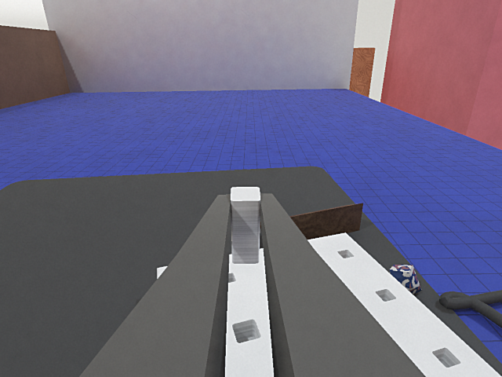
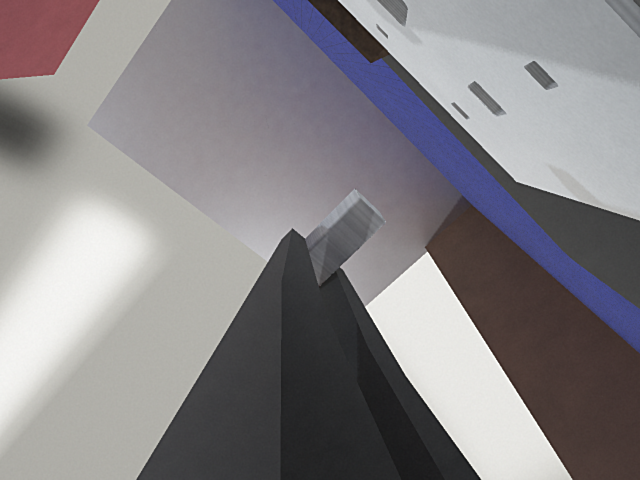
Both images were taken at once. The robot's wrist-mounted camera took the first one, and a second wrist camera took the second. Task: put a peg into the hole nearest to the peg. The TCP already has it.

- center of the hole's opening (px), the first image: (246, 330)
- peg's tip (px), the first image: (245, 255)
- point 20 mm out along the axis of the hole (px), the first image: (245, 293)
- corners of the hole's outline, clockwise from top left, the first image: (231, 324), (254, 318), (261, 337), (237, 343)
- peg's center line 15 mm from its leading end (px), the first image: (245, 221)
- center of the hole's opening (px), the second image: (485, 99)
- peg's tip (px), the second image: (370, 204)
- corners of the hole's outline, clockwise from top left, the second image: (466, 86), (475, 80), (507, 114), (495, 116)
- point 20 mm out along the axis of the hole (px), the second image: (420, 163)
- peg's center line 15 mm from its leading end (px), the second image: (330, 244)
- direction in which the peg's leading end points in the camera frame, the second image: [0.69, -0.69, -0.23]
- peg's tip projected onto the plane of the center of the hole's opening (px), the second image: (479, 97)
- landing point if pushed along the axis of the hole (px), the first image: (247, 325)
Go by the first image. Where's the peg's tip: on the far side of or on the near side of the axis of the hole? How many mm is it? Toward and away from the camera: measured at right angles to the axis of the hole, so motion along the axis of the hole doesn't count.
2.7 mm to the far side
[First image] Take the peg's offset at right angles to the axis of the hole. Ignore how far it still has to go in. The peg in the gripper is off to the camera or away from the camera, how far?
Away from the camera, 2.7 mm.
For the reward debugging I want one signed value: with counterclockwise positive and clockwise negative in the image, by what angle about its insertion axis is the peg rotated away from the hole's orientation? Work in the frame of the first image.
-15°
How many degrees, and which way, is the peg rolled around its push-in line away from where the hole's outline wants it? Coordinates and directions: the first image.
15° clockwise.
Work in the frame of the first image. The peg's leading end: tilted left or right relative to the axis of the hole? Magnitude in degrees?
1° left
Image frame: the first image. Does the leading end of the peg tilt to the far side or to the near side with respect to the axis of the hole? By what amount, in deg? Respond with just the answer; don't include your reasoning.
3° to the far side
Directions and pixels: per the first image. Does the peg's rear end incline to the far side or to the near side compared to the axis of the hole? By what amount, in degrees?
3° to the near side
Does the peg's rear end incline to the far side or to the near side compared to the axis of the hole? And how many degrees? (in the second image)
4° to the near side
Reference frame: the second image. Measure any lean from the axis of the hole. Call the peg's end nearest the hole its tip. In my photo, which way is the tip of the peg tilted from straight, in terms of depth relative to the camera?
Away from the camera
